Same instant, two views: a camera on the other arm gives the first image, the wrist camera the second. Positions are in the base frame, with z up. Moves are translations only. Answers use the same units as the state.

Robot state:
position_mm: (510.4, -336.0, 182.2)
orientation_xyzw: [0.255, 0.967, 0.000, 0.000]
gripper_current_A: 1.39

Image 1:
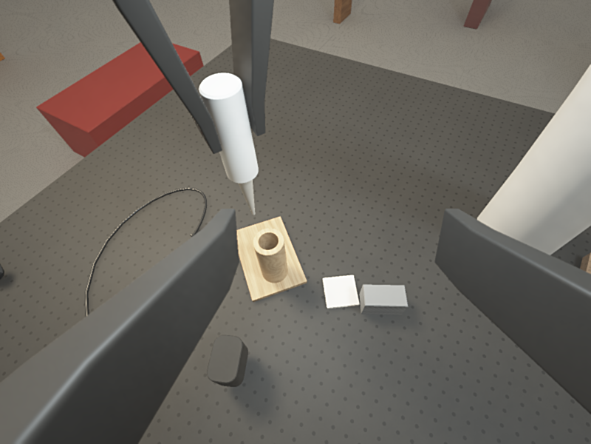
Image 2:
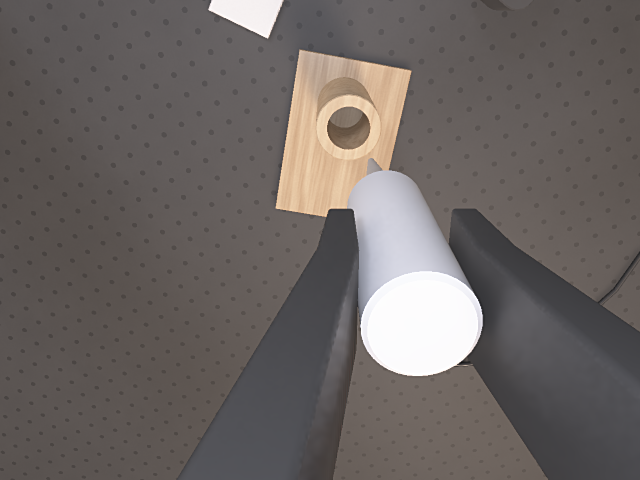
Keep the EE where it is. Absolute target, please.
(510.4, -336.0, 182.2)

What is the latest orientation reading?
[0.255, 0.967, 0.000, 0.000]

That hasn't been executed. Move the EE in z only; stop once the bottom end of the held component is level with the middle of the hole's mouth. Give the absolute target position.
(510.4, -336.0, 140.5)
